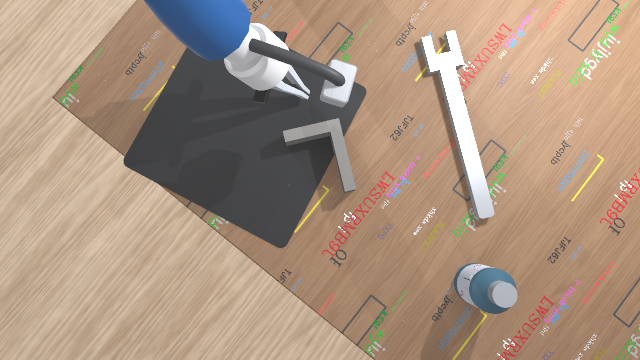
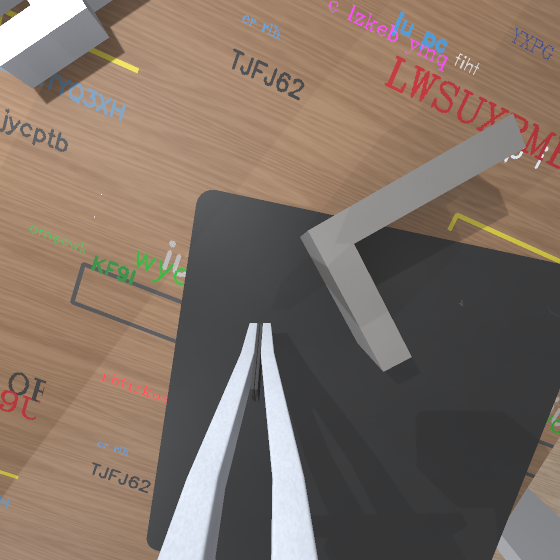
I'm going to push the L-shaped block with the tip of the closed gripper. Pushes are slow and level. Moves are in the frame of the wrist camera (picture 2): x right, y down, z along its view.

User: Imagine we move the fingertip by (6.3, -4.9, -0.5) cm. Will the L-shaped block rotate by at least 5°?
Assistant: No
